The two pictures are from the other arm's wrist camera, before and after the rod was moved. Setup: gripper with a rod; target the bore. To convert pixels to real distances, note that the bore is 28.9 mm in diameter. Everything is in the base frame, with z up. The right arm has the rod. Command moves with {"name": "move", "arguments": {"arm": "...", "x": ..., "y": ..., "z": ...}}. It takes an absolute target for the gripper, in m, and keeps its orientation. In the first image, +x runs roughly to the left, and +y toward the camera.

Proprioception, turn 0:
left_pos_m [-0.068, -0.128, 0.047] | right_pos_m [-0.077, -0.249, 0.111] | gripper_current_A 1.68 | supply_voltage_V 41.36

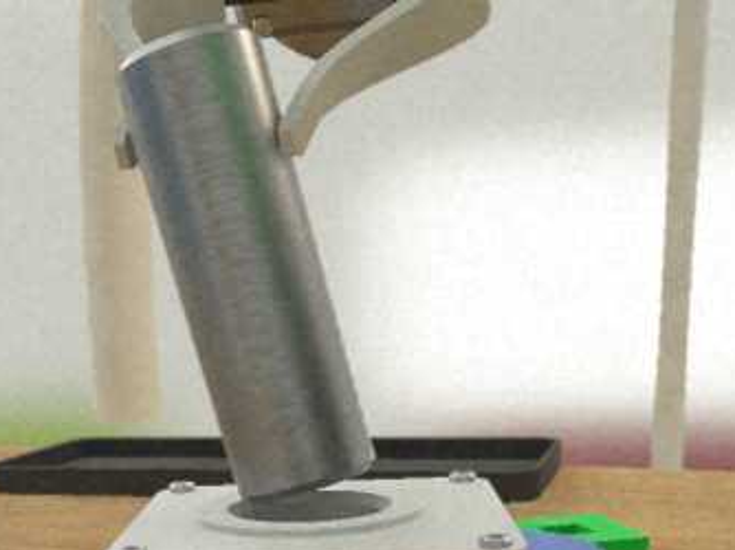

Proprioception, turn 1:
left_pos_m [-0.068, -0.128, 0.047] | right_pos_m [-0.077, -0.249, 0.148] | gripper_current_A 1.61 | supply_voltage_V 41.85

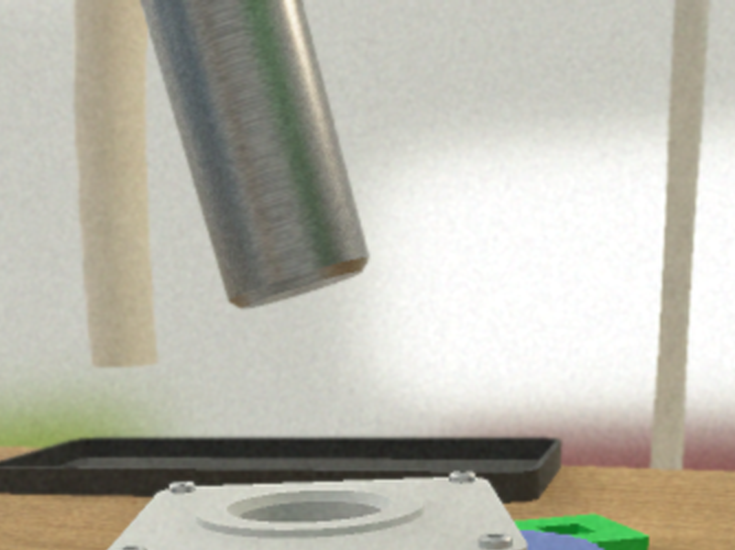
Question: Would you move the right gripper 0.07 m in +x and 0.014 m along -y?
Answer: {"name": "move", "arguments": {"arm": "right", "x": -0.007, "y": -0.263, "z": 0.148}}
